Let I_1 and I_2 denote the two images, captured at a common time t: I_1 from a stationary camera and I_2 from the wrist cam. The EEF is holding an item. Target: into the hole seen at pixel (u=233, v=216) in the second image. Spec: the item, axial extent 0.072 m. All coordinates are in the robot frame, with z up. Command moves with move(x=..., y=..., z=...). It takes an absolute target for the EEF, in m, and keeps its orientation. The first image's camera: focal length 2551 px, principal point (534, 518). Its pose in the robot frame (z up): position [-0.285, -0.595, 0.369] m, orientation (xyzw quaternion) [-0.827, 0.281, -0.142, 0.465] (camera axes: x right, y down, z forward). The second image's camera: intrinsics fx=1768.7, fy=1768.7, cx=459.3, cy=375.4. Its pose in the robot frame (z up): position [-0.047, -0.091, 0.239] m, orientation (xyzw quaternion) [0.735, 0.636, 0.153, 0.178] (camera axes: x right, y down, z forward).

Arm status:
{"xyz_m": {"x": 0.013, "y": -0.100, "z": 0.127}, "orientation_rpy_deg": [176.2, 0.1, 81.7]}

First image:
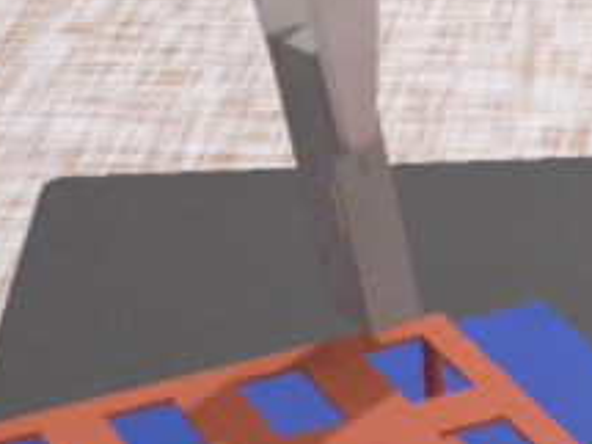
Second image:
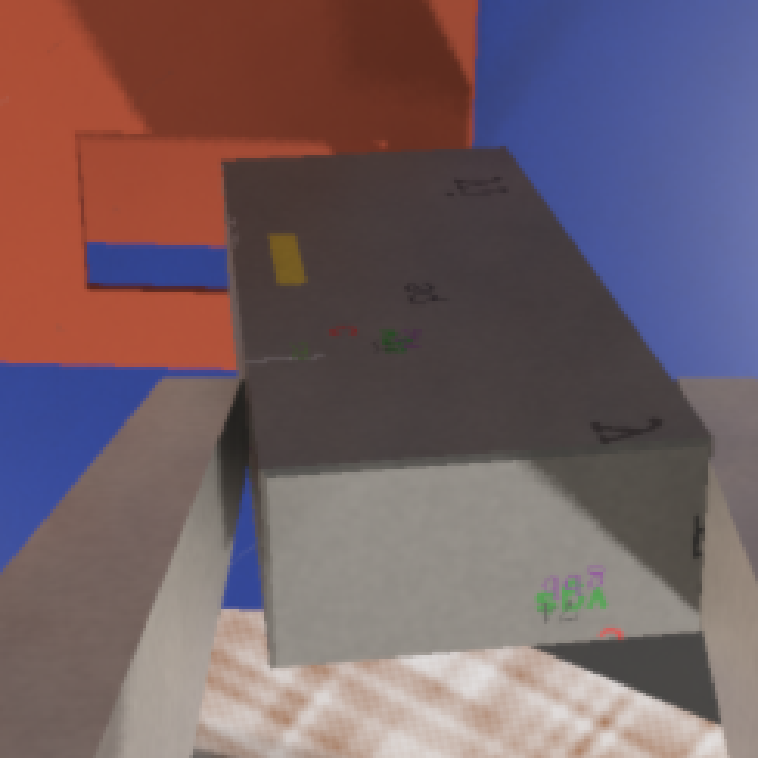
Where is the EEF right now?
{"x": 0.013, "y": -0.100, "z": 0.127}

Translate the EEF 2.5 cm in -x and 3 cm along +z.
move(x=-0.012, y=-0.100, z=0.157)

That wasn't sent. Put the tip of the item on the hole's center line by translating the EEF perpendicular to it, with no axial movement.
move(x=0.015, y=-0.115, z=0.127)

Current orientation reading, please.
[176.2, 0.1, 81.7]
